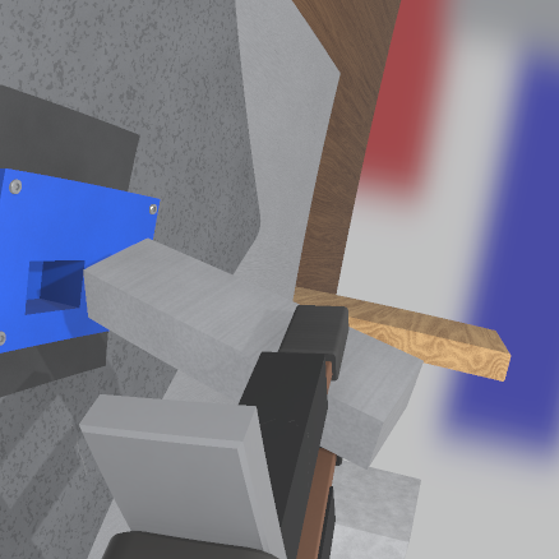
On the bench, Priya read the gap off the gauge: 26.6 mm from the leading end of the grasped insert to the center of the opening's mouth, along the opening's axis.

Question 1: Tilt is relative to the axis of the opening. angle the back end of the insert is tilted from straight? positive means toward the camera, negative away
+5.0°
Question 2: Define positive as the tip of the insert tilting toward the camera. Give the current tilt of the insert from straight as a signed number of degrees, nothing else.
-5.0
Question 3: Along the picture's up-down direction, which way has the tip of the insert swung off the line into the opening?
Upward
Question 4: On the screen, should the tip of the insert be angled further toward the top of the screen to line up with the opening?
No
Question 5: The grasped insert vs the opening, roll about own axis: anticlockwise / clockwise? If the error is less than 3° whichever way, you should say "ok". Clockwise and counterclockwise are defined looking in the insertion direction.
Anticlockwise
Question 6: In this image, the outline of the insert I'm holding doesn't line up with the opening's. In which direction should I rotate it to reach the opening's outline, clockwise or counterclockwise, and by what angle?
Clockwise, 24.8°.
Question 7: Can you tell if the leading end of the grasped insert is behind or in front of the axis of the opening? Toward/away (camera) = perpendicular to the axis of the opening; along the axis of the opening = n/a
Behind
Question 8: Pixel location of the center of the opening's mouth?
(56, 286)
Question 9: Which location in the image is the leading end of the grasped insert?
(117, 276)
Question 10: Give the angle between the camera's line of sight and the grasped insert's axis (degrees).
48.2°
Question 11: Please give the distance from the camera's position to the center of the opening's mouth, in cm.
20.5 cm
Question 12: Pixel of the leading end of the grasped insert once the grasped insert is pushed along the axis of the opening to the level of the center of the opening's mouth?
(67, 267)
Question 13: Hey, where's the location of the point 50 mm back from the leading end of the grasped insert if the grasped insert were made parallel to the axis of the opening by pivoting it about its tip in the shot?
(237, 300)
